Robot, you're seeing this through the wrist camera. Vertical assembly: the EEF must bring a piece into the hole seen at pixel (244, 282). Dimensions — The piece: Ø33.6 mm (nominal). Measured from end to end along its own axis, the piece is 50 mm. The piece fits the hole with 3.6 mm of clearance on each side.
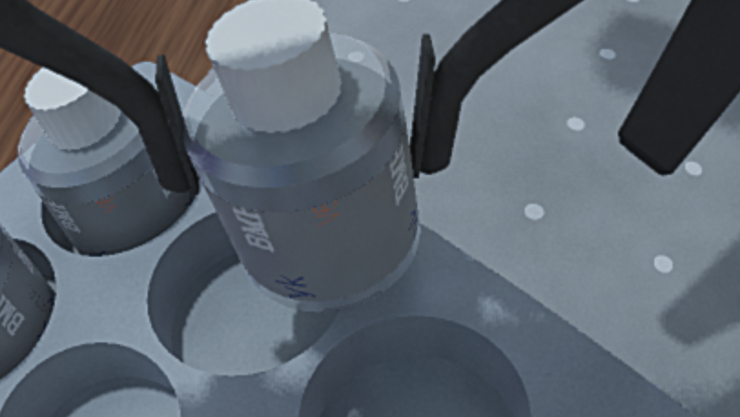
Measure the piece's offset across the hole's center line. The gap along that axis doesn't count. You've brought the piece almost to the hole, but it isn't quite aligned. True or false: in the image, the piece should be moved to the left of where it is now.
True
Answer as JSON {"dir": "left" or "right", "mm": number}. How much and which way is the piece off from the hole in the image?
{"dir": "right", "mm": 18.4}
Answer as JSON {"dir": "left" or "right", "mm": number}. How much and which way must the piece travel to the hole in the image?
{"dir": "left", "mm": 18.4}
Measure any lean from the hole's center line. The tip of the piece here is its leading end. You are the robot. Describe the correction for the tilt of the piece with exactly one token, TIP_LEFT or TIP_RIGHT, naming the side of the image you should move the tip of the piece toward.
TIP_LEFT
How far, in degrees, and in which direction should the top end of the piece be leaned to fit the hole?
3° to the right
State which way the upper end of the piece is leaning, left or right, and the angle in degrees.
Left, 3 degrees
